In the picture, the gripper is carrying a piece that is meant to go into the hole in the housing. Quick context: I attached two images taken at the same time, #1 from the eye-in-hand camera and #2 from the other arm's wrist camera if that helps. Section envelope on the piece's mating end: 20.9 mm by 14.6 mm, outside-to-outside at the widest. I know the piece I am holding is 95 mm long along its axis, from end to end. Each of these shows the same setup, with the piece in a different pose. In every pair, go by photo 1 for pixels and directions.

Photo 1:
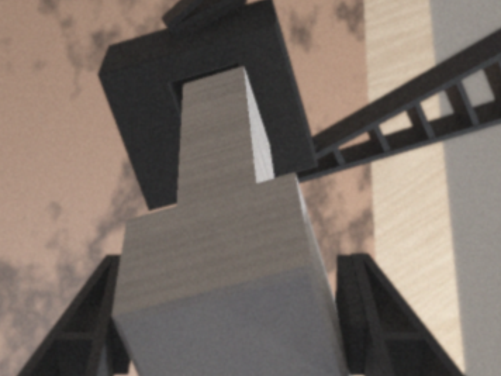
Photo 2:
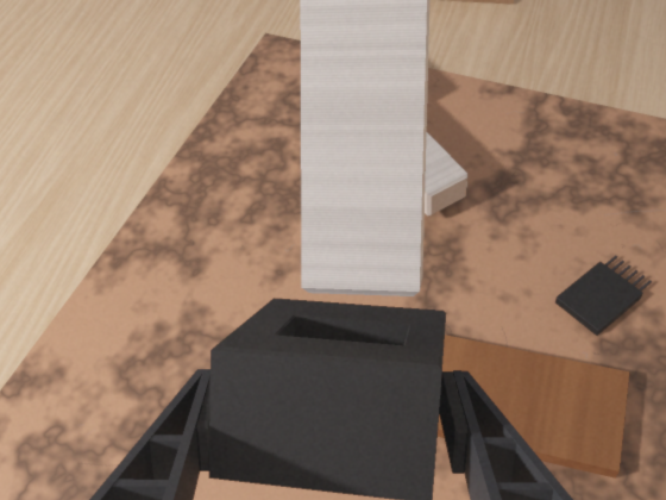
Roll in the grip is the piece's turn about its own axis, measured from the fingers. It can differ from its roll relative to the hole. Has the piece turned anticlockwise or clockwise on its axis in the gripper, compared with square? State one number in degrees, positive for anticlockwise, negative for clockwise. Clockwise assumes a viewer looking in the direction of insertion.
16.3
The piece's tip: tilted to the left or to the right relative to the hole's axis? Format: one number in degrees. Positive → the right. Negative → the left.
-1.4
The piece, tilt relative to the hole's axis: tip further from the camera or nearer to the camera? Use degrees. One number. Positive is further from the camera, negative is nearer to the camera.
-1.7
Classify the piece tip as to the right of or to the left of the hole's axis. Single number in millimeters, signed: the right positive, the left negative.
2
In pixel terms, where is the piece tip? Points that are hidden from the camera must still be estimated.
[226, 112]
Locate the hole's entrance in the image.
[217, 116]
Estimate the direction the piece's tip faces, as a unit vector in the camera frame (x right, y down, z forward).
[0.03, -0.43, 0.90]

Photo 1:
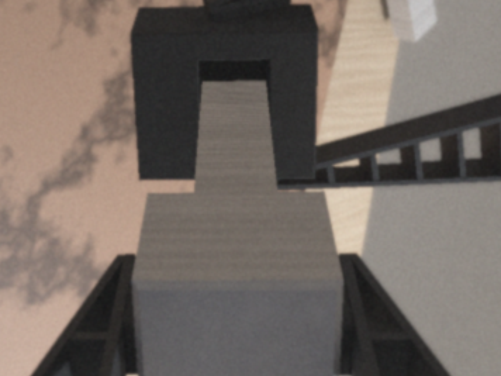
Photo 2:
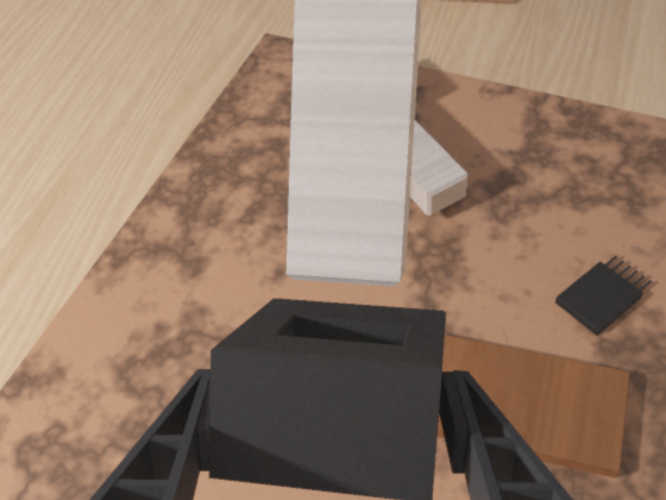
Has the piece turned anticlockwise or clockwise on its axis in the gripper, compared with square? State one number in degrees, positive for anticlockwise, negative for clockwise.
0.0
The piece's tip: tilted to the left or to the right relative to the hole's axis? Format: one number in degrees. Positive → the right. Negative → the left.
0.0
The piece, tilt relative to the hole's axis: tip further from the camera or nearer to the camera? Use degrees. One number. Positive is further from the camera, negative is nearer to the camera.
0.0
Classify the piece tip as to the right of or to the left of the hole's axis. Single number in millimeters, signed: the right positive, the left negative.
0
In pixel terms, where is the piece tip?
[234, 121]
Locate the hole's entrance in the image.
[234, 105]
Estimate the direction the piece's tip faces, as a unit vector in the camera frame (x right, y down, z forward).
[0.05, -0.40, 0.91]

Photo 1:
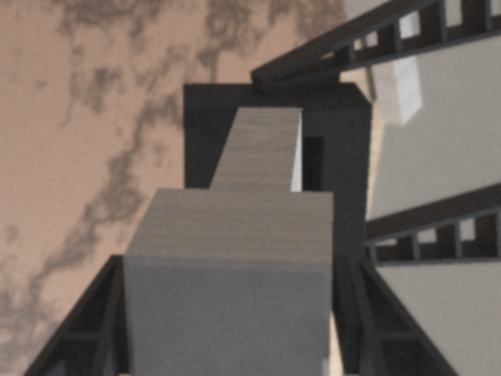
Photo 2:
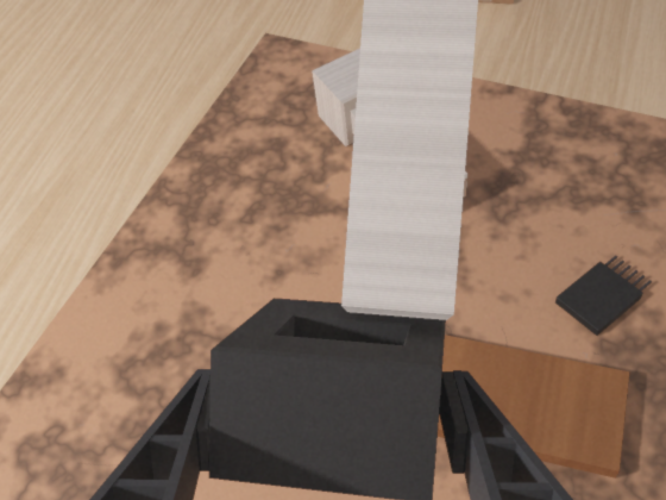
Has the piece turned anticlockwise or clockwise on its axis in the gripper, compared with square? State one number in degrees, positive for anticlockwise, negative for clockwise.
0.1
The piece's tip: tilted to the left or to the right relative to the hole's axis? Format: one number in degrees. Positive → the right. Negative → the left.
8.9
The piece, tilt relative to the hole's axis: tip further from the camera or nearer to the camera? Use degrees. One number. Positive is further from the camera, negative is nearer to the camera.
3.2
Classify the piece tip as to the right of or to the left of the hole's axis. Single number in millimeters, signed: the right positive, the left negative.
-1
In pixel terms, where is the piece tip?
[270, 148]
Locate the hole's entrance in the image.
[286, 182]
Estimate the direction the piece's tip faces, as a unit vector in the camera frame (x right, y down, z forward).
[0.16, -0.31, 0.94]

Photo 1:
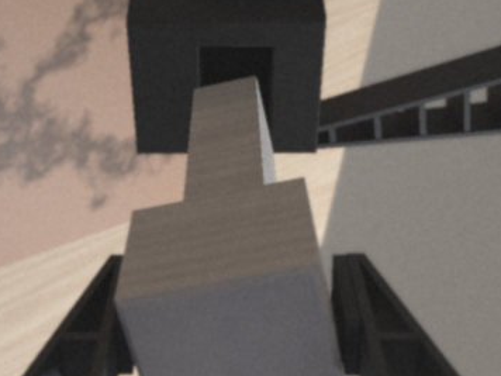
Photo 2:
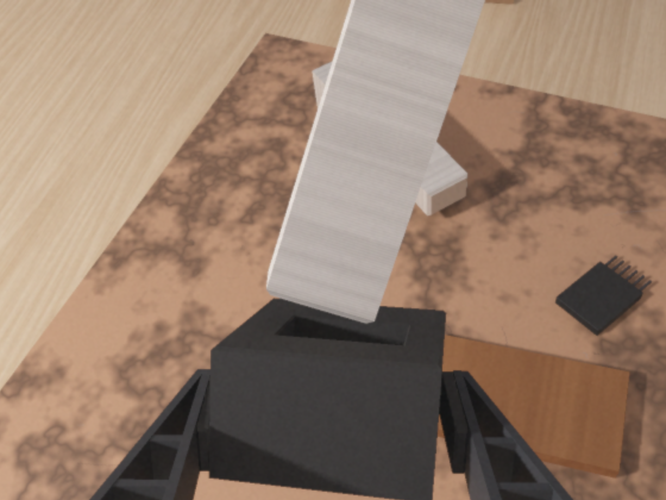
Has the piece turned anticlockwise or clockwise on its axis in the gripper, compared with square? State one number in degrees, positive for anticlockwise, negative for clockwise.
11.8
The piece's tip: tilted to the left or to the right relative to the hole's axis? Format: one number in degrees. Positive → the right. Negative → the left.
-0.2
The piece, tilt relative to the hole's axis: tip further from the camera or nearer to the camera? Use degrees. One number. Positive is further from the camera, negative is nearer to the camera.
15.5
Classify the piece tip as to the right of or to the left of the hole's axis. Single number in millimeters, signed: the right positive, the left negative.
0
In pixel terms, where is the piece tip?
[234, 121]
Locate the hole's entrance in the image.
[235, 89]
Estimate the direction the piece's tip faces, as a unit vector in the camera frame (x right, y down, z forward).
[0.05, -0.40, 0.91]

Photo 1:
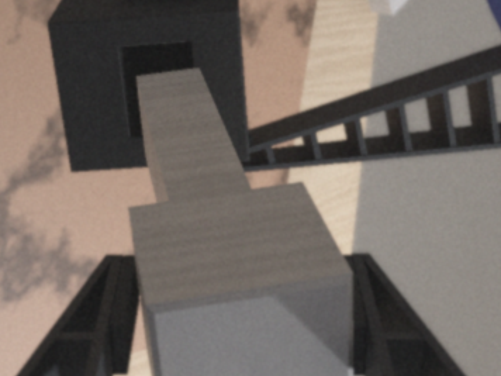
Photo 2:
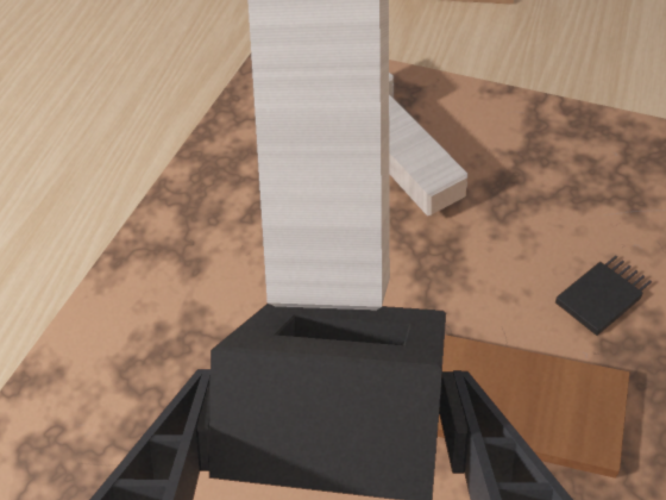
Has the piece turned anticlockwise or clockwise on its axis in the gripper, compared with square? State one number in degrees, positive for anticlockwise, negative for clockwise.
2.9
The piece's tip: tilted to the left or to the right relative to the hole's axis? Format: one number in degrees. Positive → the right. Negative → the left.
-10.8
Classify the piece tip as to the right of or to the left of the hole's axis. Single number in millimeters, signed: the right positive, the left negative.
4
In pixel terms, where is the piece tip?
[171, 111]
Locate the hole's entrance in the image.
[159, 90]
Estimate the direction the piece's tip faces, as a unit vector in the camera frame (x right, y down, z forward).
[-0.13, -0.44, 0.89]

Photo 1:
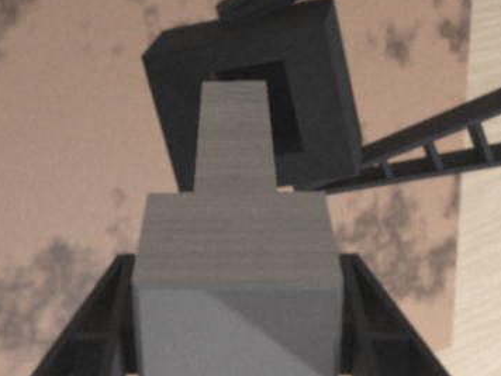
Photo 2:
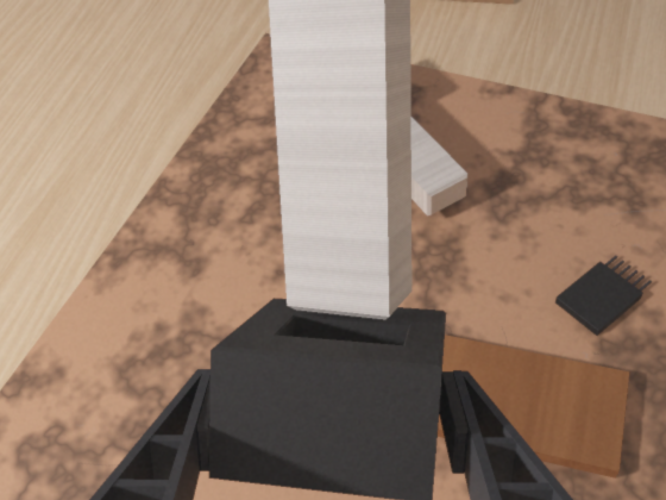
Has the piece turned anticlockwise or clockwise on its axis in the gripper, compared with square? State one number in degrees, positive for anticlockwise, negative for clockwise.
0.0
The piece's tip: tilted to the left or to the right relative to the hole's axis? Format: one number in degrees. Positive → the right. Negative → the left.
-9.1
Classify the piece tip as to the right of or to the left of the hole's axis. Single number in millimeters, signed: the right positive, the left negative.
-4
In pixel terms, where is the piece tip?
[234, 121]
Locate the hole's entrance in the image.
[257, 112]
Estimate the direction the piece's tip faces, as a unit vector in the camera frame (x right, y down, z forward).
[0.05, -0.40, 0.91]
